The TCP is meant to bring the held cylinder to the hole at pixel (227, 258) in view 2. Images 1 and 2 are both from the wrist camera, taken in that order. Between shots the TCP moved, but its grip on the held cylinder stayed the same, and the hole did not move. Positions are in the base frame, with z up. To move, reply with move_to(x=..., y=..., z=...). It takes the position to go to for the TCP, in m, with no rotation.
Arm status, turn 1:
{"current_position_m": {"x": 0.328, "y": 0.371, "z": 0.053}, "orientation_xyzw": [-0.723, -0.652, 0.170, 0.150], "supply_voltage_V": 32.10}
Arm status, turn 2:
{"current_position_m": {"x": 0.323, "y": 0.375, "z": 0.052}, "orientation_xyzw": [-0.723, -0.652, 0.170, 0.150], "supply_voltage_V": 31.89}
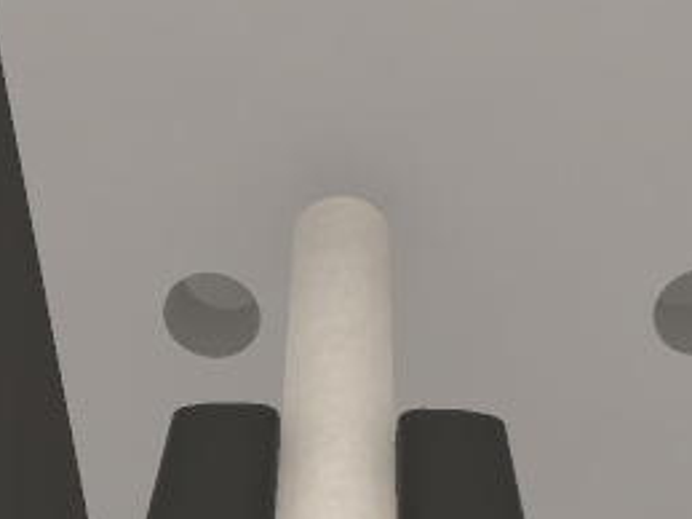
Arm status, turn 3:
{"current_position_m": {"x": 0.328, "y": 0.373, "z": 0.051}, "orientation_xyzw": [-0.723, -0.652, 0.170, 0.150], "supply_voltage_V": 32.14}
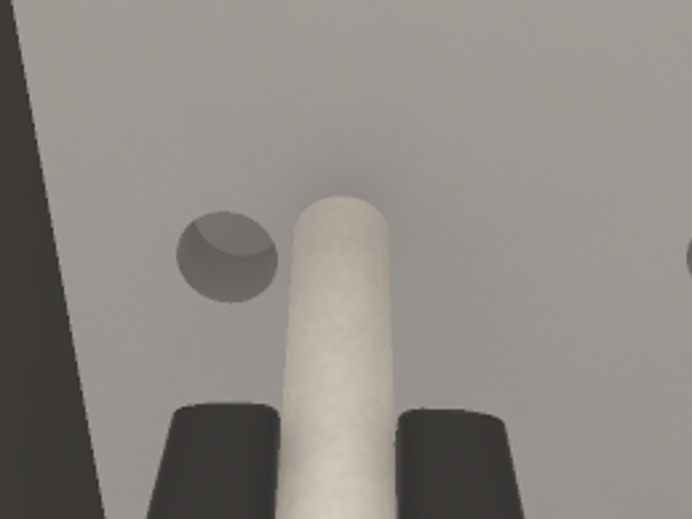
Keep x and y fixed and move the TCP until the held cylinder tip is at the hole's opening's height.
move_to(x=0.328, y=0.373, z=0.048)
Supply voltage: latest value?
32.14 V
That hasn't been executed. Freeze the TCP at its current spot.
move_to(x=0.328, y=0.373, z=0.051)
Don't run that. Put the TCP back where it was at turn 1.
move_to(x=0.328, y=0.371, z=0.053)
